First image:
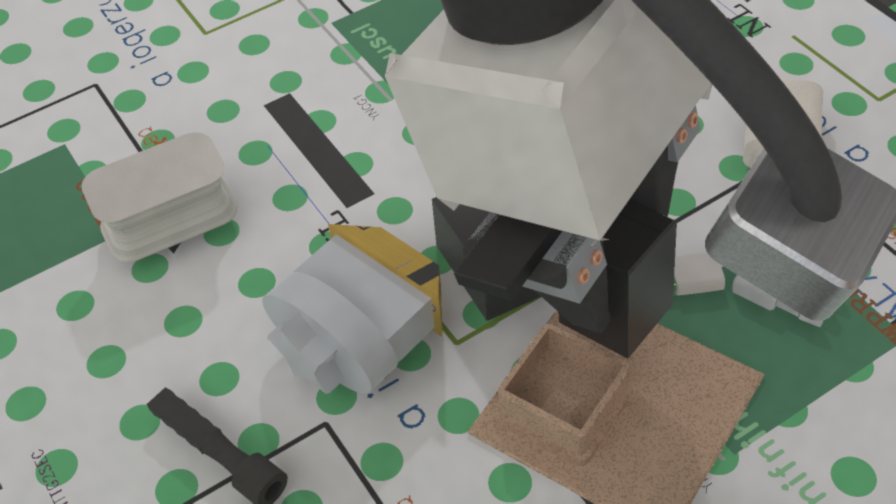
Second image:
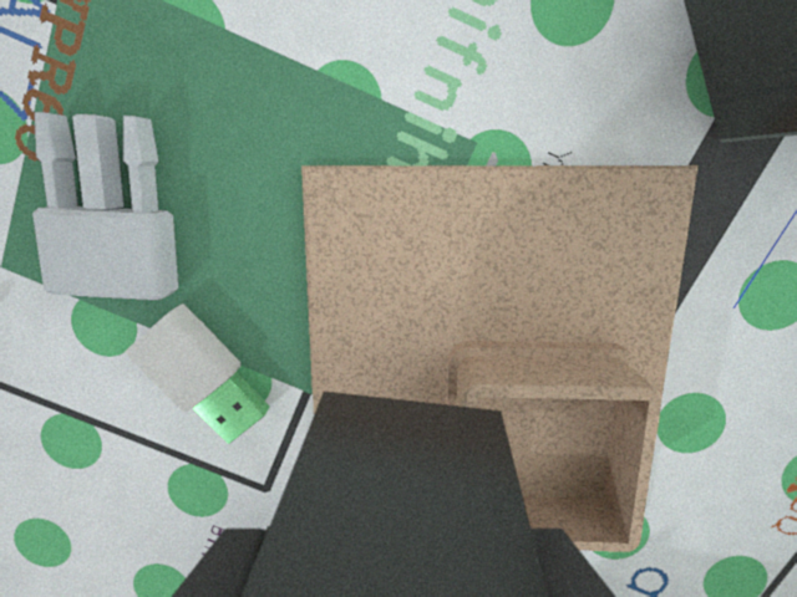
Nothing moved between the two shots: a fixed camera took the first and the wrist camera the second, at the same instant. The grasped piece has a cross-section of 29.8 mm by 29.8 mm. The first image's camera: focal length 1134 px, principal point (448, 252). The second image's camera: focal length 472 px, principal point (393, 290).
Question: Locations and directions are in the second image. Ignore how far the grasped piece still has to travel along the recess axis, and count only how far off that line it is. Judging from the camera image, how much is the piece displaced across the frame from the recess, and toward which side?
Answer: 27.3 mm toward the left
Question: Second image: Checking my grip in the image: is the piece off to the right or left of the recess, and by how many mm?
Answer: Left, 27.3 mm
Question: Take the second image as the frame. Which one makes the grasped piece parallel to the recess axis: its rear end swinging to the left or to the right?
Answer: right
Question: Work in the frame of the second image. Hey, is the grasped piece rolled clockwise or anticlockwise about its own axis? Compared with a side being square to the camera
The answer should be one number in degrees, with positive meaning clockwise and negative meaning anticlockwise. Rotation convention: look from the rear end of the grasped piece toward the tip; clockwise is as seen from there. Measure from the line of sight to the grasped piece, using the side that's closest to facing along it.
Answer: 2
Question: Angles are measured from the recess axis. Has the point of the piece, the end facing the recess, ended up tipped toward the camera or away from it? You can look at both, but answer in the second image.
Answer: Toward the camera
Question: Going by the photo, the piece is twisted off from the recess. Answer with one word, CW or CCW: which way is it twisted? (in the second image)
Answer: CW
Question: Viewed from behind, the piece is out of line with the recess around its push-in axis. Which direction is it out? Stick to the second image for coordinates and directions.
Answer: Clockwise
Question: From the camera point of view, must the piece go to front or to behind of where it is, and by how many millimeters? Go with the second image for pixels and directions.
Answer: To behind, 11.4 mm
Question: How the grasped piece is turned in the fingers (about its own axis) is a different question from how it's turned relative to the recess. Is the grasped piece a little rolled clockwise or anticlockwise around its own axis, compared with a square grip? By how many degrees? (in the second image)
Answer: 5 degrees clockwise
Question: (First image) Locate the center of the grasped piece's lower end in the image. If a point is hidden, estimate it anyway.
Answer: (615, 315)
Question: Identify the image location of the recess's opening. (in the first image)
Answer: (564, 377)
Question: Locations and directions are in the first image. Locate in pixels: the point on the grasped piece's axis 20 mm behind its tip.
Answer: (615, 279)
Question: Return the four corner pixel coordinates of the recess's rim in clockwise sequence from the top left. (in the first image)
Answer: (548, 328), (623, 365), (580, 430), (504, 389)
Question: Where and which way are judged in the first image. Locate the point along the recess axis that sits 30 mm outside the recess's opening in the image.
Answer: (566, 329)
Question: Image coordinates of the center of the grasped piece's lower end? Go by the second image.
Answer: (403, 469)
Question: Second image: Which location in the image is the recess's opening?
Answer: (555, 472)
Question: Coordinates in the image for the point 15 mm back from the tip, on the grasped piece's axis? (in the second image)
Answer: (398, 538)
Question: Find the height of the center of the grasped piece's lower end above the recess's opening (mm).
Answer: 6.8
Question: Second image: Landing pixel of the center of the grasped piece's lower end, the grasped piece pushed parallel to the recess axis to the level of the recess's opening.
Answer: (404, 447)
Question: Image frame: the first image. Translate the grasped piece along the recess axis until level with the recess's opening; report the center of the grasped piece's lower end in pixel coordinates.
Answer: (614, 326)
